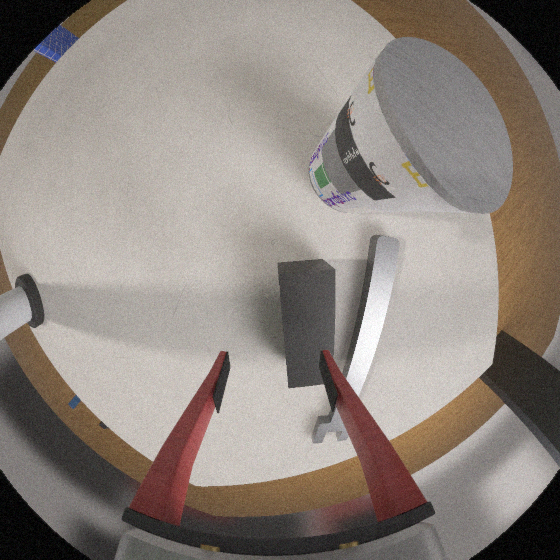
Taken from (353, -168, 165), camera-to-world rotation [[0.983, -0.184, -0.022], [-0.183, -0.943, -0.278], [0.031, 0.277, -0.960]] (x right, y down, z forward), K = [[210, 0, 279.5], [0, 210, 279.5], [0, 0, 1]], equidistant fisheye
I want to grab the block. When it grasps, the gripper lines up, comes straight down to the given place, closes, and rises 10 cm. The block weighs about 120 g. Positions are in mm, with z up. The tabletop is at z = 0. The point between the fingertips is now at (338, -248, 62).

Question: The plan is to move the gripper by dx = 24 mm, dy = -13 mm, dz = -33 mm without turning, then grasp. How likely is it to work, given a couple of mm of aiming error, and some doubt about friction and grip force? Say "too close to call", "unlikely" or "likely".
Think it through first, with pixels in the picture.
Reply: Open fingertips: (272, 342) and (342, 339)
Their height above the table: 28 mm
Way in: clear.
The fingers overlap it by 9 mm from their tips.
Width at the pads: 38 mm
Once gripped, the pads press on it about 5° from head-on.
Weight: about 120 g
Center of mass: (306, 326), 9 mm horizontally from the middle of where it's gripped
The pads can hold that.
Answer: likely
